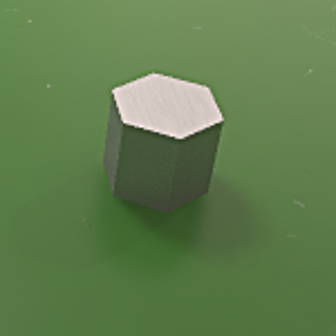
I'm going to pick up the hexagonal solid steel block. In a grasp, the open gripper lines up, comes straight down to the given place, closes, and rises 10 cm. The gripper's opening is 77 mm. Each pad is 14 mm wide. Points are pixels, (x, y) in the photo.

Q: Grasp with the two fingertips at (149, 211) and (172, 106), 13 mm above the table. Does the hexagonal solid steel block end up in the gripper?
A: Yes.
